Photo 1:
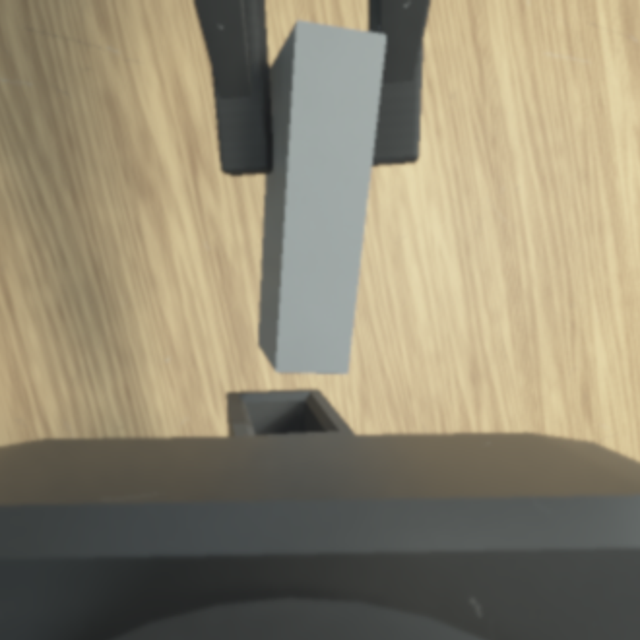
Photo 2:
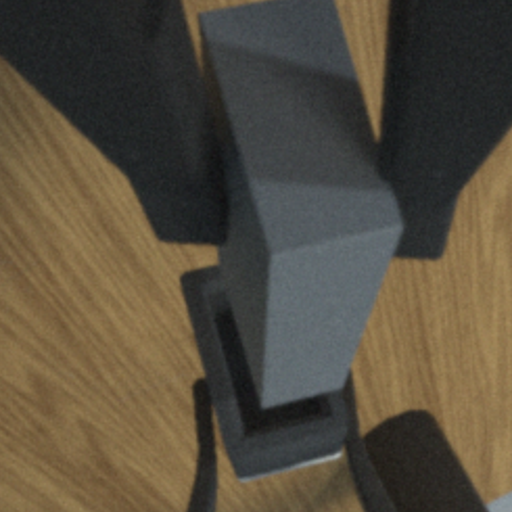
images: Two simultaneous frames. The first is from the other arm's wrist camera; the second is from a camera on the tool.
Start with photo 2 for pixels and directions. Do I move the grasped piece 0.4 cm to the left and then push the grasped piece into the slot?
No. Tilt the grasped piece's rear end 4 degrees to the left, pivoting on its tip. Then make that move, and guide it straight in.

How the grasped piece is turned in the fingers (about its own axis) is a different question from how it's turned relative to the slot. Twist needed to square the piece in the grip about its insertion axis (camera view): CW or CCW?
CW

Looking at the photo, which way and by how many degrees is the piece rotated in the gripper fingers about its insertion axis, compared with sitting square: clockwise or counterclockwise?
counterclockwise, 21°
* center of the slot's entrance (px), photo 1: (283, 410)
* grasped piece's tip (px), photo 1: (298, 358)
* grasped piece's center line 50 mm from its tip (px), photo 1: (316, 126)
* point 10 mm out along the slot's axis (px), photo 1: (283, 372)
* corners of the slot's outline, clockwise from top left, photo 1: (244, 395), (305, 393), (330, 429), (256, 432)
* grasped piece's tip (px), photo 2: (280, 324)
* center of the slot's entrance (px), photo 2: (264, 350)
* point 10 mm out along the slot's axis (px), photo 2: (262, 332)
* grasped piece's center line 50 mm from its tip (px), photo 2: (294, 181)
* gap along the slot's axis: 1.4 cm
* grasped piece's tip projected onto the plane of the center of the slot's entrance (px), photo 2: (281, 349)
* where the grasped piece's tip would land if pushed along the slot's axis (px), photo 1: (298, 411)
